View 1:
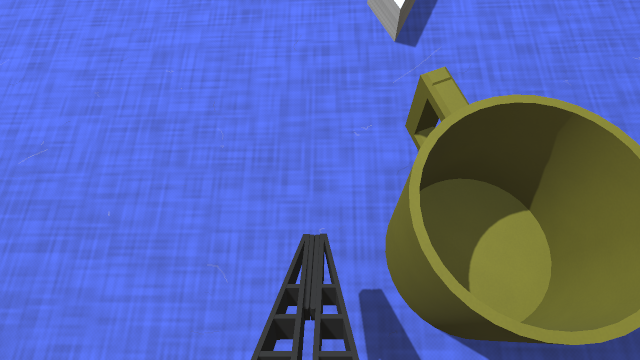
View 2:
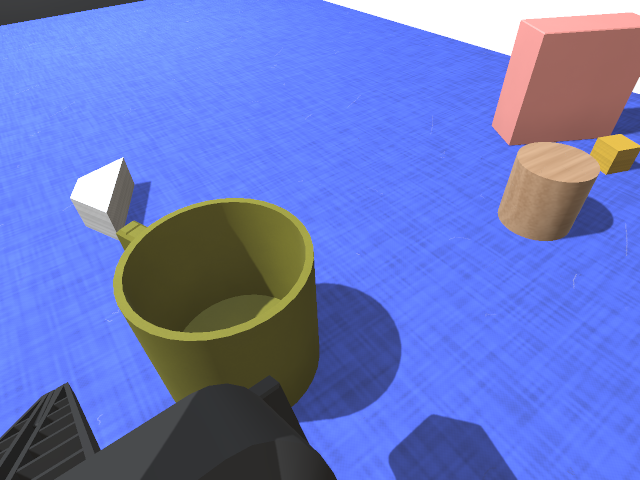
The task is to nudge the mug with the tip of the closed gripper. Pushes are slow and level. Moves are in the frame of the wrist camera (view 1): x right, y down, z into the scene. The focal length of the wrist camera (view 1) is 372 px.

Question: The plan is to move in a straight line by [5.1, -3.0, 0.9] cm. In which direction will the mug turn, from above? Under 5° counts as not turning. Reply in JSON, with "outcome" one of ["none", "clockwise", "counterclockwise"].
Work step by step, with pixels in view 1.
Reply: The push goes from [315, 240] to [436, 163].
In view 1, it goes mostly right.
The center of mass is at [483, 224]. Projected to the push's height, it's at [501, 210].
The push's line passes above the center of mass.
Pushing right, above the center of mass, turns it clockwise.
Answer: {"outcome": "clockwise"}

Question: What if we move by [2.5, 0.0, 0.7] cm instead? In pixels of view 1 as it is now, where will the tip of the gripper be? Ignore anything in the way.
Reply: [377, 237]

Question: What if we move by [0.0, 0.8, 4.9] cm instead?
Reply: [316, 239]

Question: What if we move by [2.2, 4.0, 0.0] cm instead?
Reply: [372, 341]

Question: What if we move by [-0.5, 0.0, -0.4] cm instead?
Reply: [302, 241]

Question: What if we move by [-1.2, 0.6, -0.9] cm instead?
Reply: [282, 261]
